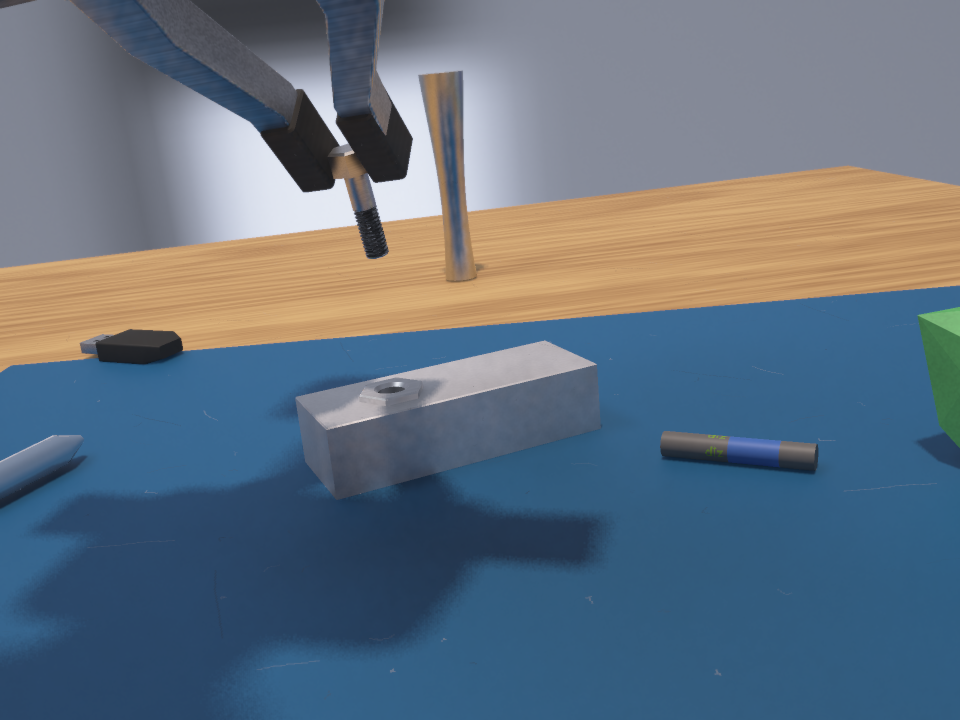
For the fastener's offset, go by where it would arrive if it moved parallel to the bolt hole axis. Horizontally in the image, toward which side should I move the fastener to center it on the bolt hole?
The left.
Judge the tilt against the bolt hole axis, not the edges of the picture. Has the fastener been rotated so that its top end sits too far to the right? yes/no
no
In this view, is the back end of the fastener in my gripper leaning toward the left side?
Yes
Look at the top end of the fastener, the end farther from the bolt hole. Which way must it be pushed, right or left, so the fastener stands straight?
Right
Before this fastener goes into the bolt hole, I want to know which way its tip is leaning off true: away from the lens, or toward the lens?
Away from the lens
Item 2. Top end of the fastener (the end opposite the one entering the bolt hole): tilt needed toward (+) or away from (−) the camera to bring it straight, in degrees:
-8.0°
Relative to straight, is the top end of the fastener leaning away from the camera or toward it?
It leans 8.0 degrees toward the camera.
